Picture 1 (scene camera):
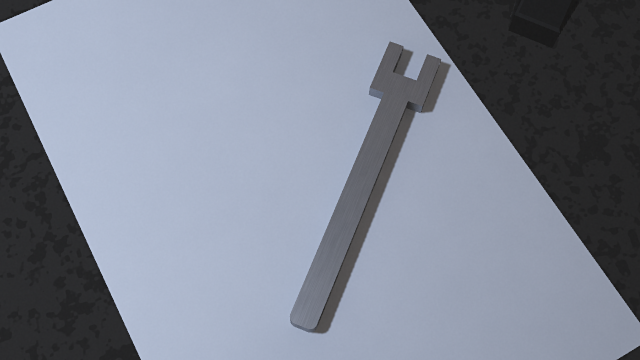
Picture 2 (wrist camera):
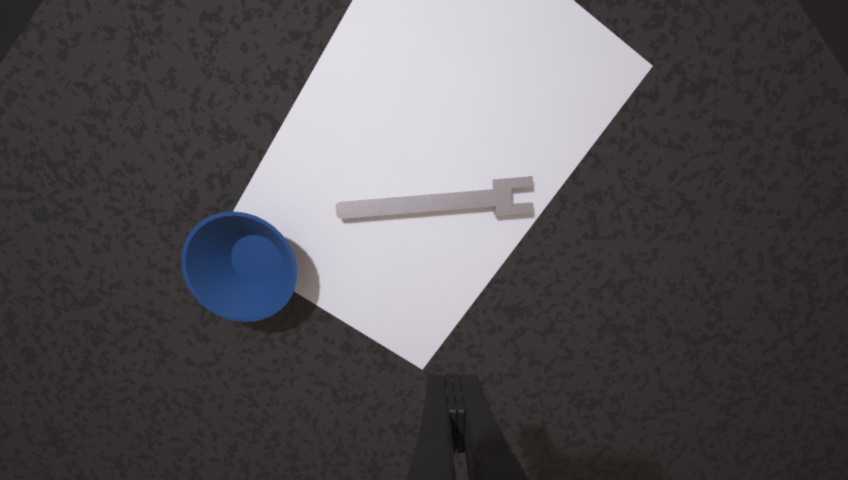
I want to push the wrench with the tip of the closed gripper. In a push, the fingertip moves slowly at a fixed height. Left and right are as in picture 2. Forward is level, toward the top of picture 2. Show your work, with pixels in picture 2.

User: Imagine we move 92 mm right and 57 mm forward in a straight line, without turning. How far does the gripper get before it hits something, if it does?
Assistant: Path of the gripper's tip: [451, 391] to [732, 238]
Height above the table: 198 mm to 198 mm
Nothing is in the way.
Answer: All the way
